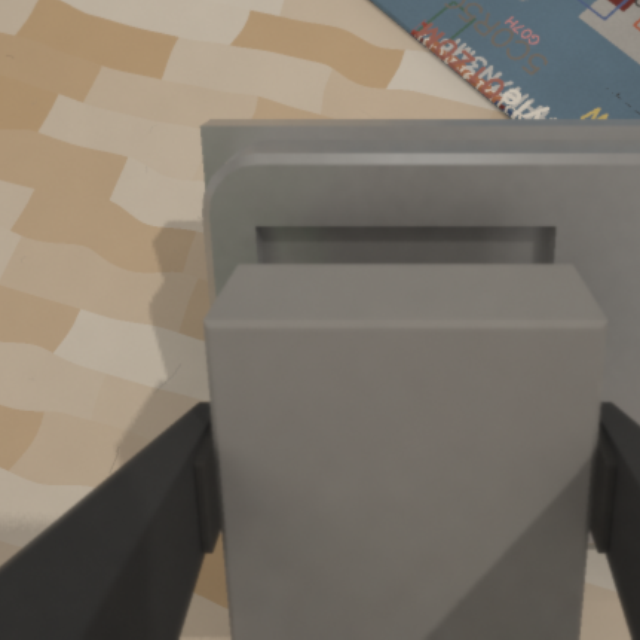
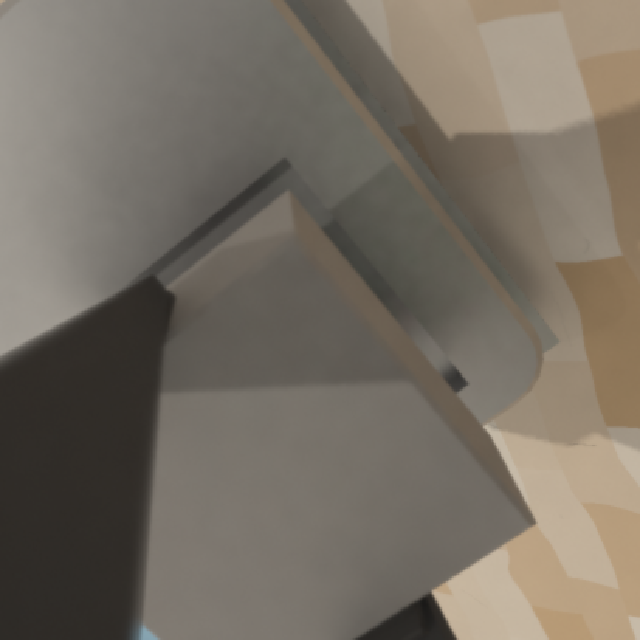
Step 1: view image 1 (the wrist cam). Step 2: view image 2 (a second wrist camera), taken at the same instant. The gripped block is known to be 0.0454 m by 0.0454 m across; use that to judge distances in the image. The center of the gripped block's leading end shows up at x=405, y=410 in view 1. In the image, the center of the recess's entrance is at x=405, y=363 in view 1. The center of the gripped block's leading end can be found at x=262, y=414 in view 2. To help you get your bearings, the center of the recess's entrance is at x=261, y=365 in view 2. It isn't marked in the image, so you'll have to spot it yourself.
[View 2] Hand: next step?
It's lined up and straight, so guide it straight in.
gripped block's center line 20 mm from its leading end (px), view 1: x=405, y=488
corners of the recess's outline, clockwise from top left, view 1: x=255, y=226, x=556, y=226, x=540, y=486, x=271, y=486
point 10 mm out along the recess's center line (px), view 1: x=405, y=391
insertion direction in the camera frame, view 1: [0.00, -0.33, 0.94]
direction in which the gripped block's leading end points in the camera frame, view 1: [0.00, -0.33, 0.94]
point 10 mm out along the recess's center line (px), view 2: x=262, y=393
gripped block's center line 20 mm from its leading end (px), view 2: x=263, y=493
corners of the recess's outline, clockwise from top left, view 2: x=51, y=346, x=284, y=156, x=469, y=384, x=242, y=542
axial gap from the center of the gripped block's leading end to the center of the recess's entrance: 0.0163 m
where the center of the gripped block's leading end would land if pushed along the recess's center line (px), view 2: x=262, y=365
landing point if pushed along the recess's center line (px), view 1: x=405, y=363
